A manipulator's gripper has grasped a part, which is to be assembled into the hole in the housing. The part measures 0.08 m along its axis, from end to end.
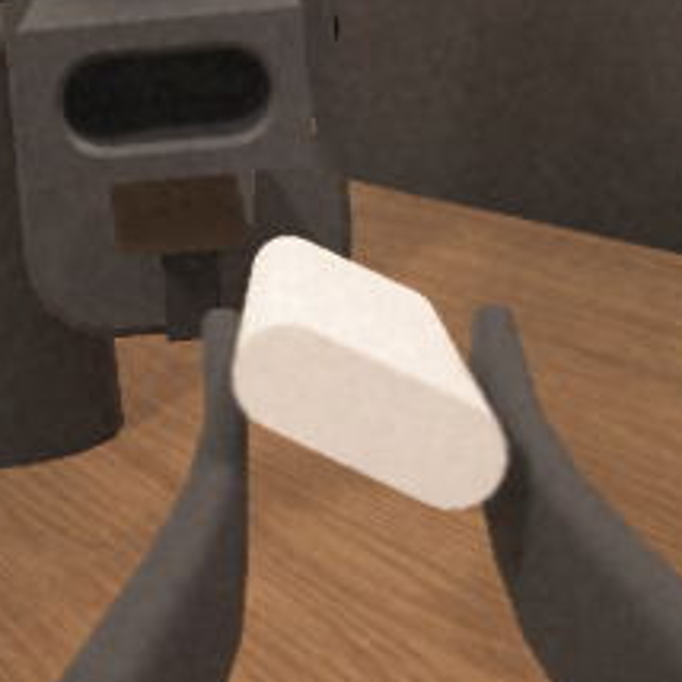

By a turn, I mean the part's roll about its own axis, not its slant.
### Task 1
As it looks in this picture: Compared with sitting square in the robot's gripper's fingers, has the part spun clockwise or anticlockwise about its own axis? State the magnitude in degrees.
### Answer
26° clockwise
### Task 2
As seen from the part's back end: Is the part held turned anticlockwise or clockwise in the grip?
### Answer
clockwise
